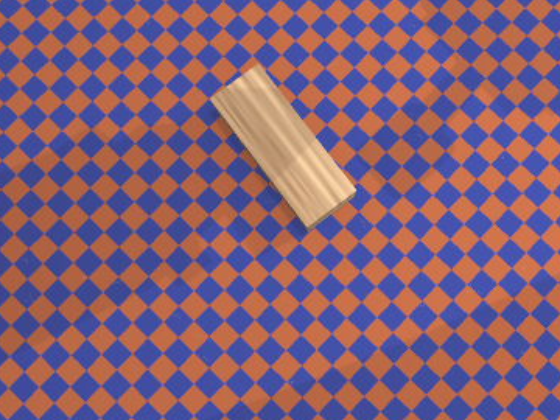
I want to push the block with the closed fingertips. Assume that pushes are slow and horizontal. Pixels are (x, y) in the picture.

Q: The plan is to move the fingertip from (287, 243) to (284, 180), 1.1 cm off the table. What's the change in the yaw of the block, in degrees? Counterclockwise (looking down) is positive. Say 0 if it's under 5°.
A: 15
